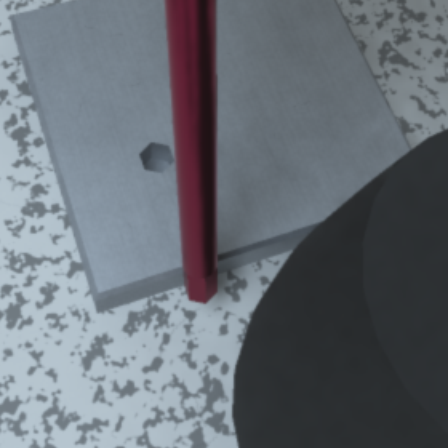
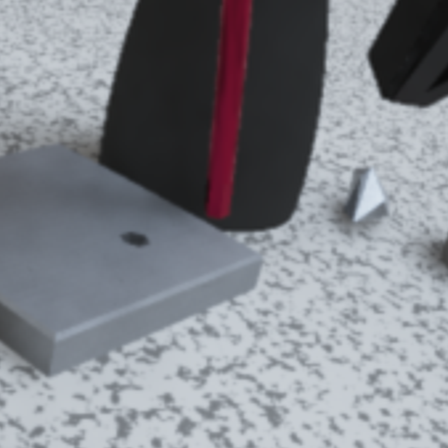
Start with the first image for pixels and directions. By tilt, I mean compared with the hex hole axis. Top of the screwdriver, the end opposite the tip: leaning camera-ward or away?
Away
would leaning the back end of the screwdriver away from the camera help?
no
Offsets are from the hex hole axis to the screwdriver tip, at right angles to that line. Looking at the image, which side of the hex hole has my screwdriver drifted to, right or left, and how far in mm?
Right, 10.5 mm
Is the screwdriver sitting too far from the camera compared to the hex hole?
No
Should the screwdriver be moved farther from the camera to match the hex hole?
Yes
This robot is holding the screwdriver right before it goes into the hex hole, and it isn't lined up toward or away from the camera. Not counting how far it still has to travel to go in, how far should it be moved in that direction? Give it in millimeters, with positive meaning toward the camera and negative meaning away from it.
-25.9 mm
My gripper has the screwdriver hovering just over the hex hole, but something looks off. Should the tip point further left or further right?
Further left.
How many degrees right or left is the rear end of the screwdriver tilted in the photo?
5° left.
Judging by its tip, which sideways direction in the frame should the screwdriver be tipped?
Left
